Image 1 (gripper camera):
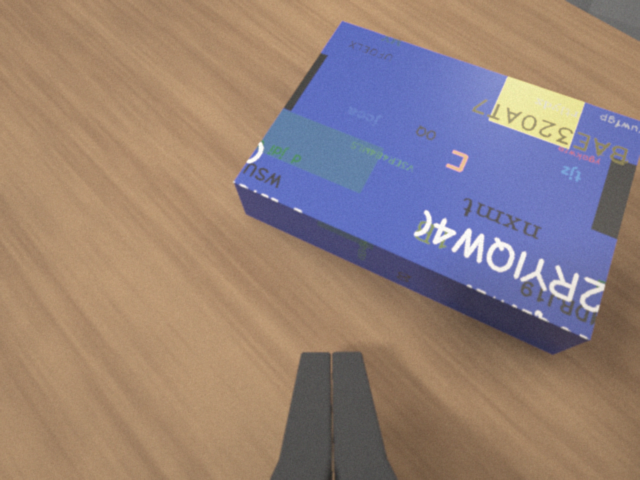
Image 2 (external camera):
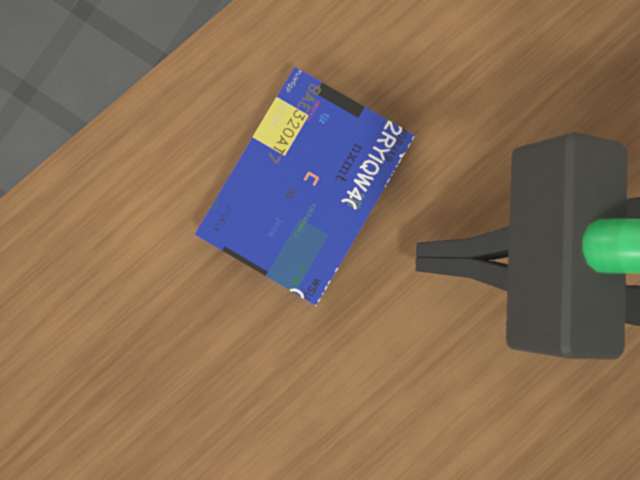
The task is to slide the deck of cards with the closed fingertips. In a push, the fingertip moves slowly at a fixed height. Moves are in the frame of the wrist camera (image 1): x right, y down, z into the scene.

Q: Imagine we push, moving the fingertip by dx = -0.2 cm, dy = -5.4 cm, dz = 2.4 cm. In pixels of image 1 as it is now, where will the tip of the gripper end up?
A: (322, 168)

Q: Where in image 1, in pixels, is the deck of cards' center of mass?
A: (437, 171)

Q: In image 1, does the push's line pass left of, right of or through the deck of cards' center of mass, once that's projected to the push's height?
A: Left of it

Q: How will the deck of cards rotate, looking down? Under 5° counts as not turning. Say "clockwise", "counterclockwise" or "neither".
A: clockwise
